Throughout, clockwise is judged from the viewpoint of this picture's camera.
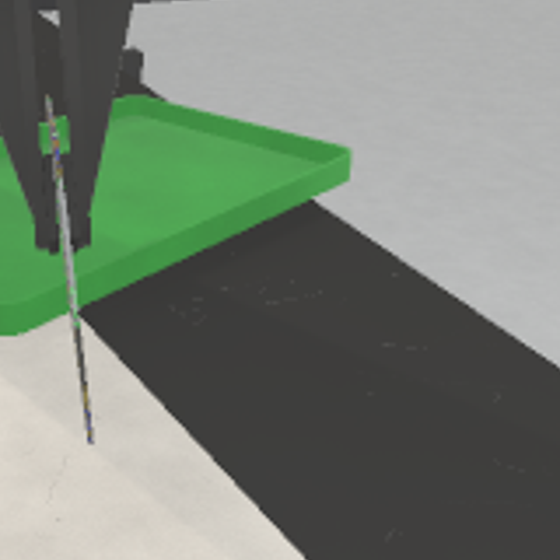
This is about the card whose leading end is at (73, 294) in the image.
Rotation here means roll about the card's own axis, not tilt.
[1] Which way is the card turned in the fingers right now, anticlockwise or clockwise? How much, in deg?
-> Anticlockwise, 2.5°

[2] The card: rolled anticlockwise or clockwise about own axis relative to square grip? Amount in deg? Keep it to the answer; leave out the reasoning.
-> Anticlockwise, 2.5°
